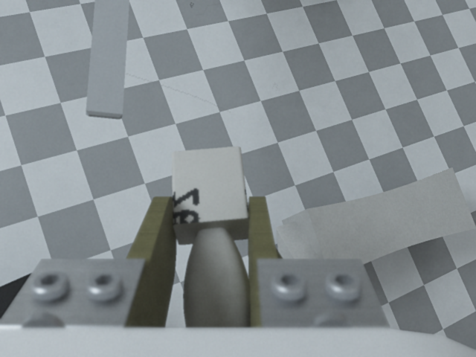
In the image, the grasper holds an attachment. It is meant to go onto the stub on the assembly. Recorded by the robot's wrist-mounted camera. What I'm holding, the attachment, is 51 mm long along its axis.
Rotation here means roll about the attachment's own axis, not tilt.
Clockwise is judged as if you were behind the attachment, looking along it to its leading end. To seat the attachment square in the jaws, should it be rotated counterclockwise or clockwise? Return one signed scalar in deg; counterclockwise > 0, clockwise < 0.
-1
